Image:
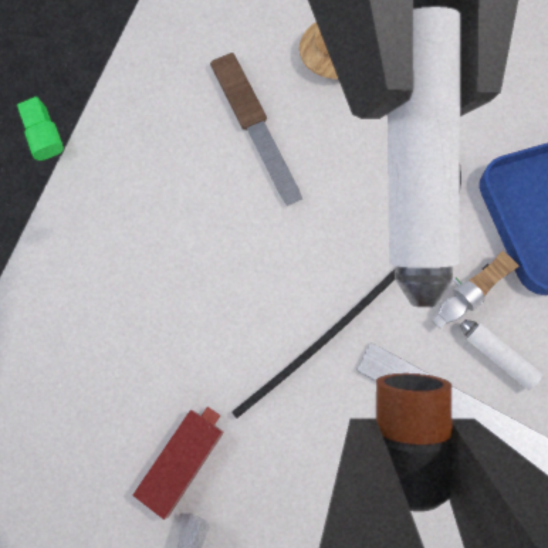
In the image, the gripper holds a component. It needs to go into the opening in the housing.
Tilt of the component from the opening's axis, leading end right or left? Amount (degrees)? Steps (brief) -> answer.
Leading end at (423, 304)
50 mm back along its center line: (422, 58)
If it were straight, that would be at (427, 62)
The difference has a component of 4.5 px left
At about 5.11 px/mm, that's 4.5 / 5.11 = 0.9 mm
Its tail end leans asin(0.9 / 50) = 1° that way, so its leading end points right
Answer: 1° right

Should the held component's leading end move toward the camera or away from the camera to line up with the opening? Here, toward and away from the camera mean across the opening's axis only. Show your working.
Leading end at (423, 304), opening at (413, 382)
Gap along the axis ≈ 15.5 mm
Pushed straight in, it lands at (422, 378)
Its miss has a component of 5.0 px away from the camera
Scale that way ≈ 1.28 px/mm
Offset = 5.0 / 1.28 = 3.9 mm
Answer: toward

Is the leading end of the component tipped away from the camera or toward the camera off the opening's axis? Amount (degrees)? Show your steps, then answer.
If it were straight, the component would be seen about 82° from end-on
It's seen about 79° from end-on
Its tail end leans 82 - 79 = 3° toward the camera, so its leading end points away from the camera
Answer: 3° away

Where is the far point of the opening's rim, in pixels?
(413, 375)

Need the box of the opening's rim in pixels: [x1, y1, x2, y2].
[384, 375, 443, 391]

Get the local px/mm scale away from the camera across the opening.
1.3

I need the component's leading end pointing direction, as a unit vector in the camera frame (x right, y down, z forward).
[0.03, 0.99, 0.11]
